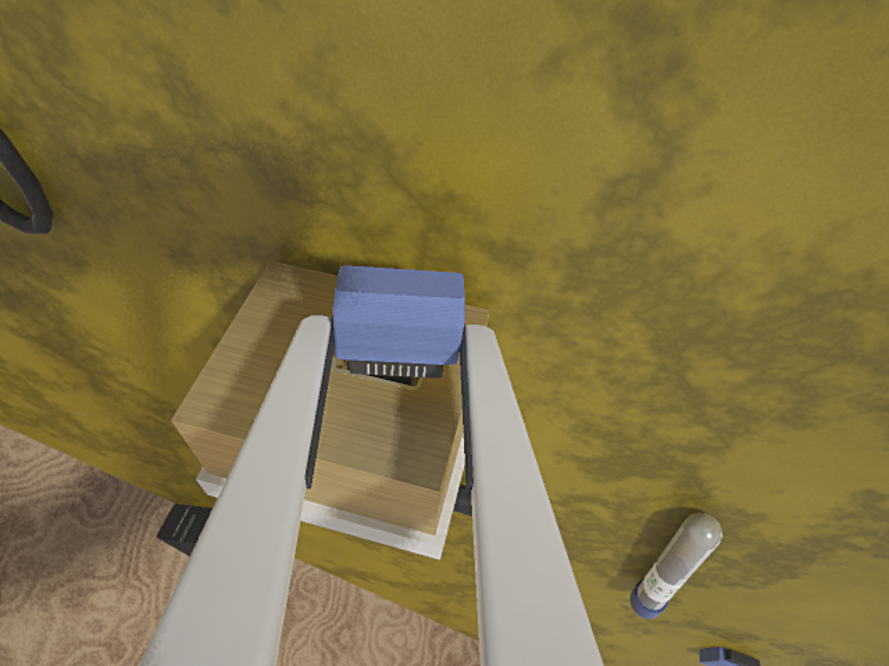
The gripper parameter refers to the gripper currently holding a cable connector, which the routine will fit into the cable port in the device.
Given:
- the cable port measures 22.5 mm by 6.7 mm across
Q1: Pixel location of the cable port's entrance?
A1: (378, 367)
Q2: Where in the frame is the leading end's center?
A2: (396, 367)
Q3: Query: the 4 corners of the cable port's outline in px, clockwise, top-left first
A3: (343, 347), (423, 366), (416, 387), (334, 367)
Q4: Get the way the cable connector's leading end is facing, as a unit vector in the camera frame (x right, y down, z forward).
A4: [-0.10, 0.71, 0.70]
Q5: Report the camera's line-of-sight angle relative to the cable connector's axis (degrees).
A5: 42 deg
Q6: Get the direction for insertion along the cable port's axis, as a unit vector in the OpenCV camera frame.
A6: [-0.05, 0.60, 0.80]
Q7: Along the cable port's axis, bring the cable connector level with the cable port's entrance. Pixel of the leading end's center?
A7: (397, 393)
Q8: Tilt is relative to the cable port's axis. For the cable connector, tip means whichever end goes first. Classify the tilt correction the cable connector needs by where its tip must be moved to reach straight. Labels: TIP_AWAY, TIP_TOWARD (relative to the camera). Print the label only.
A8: TIP_AWAY
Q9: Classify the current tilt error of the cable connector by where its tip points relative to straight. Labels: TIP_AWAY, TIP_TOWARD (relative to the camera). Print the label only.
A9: TIP_TOWARD
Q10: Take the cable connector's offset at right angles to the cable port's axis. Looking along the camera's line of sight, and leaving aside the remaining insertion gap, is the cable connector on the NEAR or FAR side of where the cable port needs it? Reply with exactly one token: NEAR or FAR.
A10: NEAR
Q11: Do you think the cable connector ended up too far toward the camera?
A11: Yes
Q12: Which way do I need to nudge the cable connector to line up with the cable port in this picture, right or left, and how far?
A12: Left, 4 mm
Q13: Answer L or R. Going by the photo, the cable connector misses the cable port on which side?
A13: R
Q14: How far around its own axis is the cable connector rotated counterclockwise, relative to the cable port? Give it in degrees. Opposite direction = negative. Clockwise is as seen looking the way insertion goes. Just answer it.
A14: +15
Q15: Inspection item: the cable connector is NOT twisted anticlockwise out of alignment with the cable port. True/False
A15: False
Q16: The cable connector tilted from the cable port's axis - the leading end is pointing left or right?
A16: left
